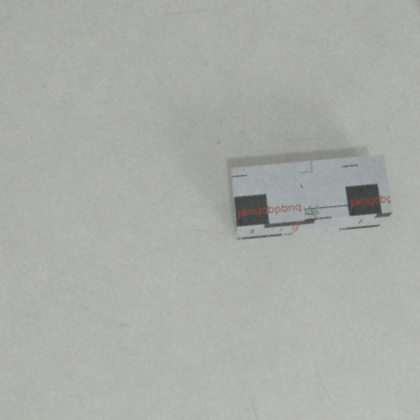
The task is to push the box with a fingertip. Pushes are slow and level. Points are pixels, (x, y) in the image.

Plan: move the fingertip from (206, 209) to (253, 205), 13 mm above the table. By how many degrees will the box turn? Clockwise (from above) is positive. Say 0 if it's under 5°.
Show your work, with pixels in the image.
In the image, it goes mostly right.
The center of mass is at (308, 198).
The push's line passes through the center of mass.
Pushing right, through the center of mass, slides it with almost no turn.
Answer: 0
